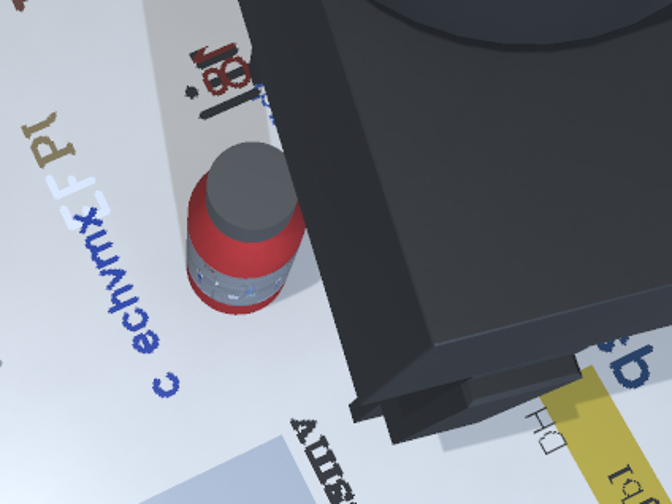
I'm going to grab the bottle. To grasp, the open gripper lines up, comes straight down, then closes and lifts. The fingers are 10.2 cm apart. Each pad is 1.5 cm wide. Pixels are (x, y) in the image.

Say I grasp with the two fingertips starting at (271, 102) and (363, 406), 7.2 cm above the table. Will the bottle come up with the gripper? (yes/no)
no
